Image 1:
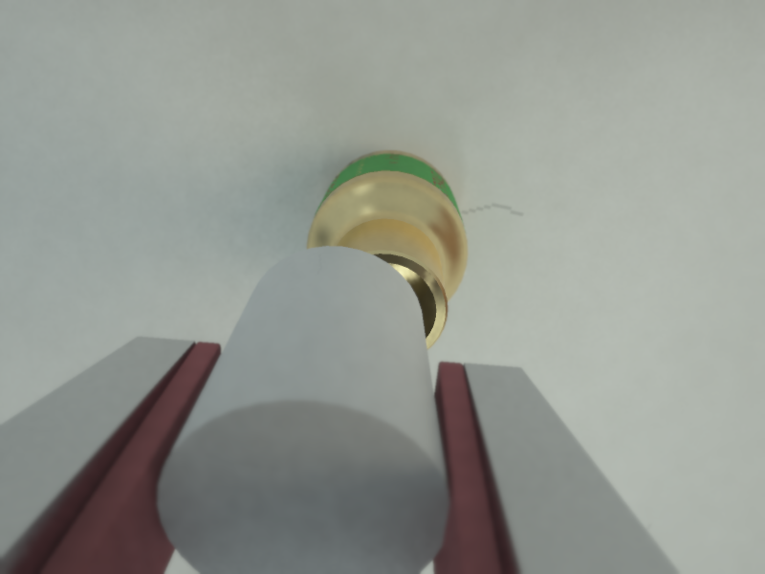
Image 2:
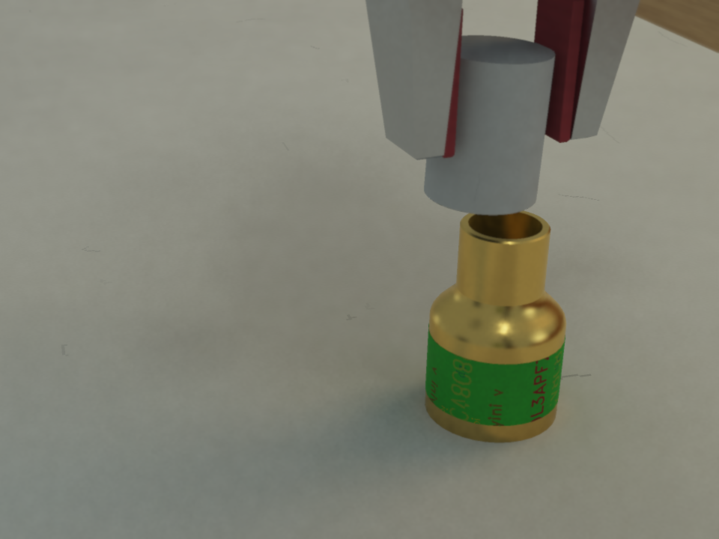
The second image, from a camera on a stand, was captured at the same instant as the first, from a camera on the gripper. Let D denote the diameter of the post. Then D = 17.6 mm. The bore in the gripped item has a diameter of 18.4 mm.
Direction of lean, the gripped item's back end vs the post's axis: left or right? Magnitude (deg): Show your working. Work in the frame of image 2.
Leading end at (479, 194)
20 mm back along its center line: (490, 92)
If it were straight, that would be at (487, 92)
The difference has a component of 3.6 px right
At about 5.5 px/mm, that's 3.6 / 5.5 = 0.7 mm
Its back end leans asin(0.7 / 20) = 2° that way, so its leading end points left
So: 2° right
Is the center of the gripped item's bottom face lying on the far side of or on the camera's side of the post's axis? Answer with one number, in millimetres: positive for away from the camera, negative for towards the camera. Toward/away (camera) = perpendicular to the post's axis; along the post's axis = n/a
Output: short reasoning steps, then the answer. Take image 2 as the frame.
Image 2: leading end at (479, 194), post at (505, 224)
Image 1: leading end at (335, 327), post at (382, 311)
Let g be the gap along the axis, d the offset away from image 2's camera, and s the offset to the right in image 2
s ≈ -5.3 mm
In image 2 it looks 5.3 mm out along the axis: 0.92 g + 0.39 d + 0.01 s = 5.3
In image 1 it looks 2.3 mm out along the axis: 0.47 g - 0.75 d + 0.47 s = 2.3
Solving: g = 6.7 mm, d = -2.2 mm
So: -2.2
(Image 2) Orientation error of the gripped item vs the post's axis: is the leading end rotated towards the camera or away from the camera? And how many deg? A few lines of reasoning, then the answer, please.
Leading end at (479, 194)
20 mm back along its center line: (490, 92)
If it were straight, that would be at (487, 92)
The difference has a component of 0.5 px away from the camera
At about 1.54 px/mm, that's 0.5 / 1.54 = 0.3 mm
Its back end leans asin(0.3 / 20) = 1° that way, so its leading end points towards the camera
So: 1° towards
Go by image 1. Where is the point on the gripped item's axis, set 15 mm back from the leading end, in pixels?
(322, 405)
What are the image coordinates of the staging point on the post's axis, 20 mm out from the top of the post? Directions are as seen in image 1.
(376, 406)
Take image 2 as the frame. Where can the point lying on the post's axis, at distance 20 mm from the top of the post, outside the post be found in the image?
(513, 125)
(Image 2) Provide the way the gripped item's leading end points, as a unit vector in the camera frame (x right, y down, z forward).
[-0.05, 0.91, 0.42]
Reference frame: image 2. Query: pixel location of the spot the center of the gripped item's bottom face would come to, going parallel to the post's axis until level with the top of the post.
(477, 226)
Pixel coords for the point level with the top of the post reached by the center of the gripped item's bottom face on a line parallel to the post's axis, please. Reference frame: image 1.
(341, 302)
